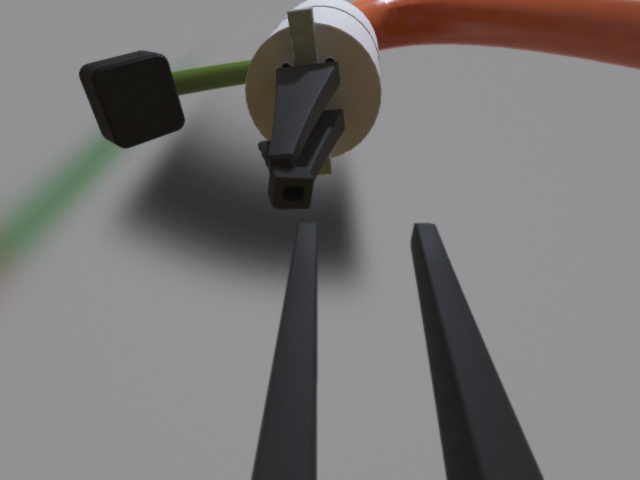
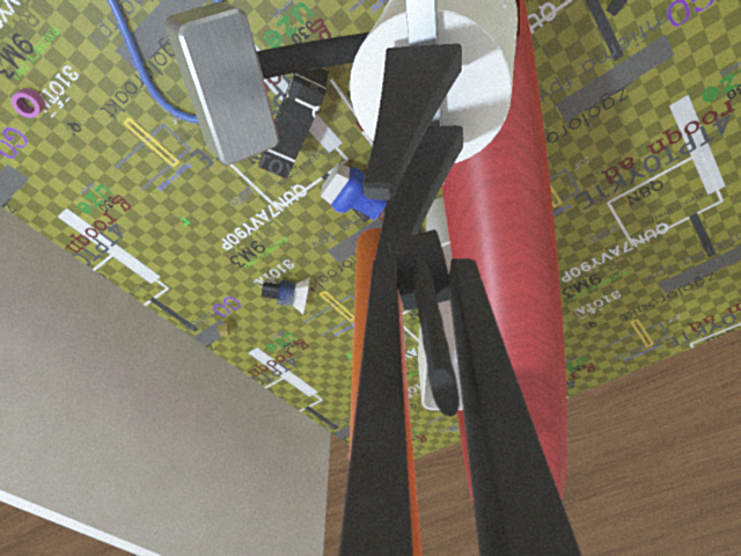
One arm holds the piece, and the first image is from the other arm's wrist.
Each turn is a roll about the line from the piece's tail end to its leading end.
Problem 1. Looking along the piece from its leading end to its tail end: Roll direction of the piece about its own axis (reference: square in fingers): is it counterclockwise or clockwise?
Clockwise
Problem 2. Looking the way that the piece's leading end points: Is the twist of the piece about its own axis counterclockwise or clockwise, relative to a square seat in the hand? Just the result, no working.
Counterclockwise
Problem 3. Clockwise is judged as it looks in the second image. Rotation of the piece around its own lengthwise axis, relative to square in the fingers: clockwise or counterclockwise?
Counterclockwise
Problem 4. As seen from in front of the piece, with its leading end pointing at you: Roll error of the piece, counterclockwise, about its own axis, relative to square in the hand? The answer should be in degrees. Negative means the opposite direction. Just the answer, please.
-16.1
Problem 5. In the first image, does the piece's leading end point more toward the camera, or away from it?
Toward
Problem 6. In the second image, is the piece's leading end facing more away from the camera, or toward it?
Away
